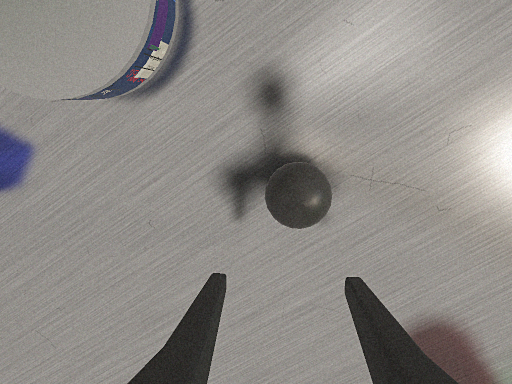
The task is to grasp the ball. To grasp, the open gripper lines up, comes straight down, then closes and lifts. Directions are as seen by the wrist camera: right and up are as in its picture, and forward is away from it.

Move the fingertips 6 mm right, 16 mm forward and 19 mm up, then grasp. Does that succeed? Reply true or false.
false

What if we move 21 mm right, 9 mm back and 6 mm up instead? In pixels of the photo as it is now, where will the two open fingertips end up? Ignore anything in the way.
(275, 271) and (403, 275)

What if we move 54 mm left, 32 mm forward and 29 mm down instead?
(128, 319) and (223, 322)

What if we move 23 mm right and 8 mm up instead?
(280, 262) and (399, 265)

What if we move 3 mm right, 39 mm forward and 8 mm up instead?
(238, 247) and (331, 249)

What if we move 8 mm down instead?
(226, 300) and (344, 304)

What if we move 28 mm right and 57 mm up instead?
(292, 147) and (411, 148)

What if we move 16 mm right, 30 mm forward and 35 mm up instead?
(261, 197) and (359, 199)
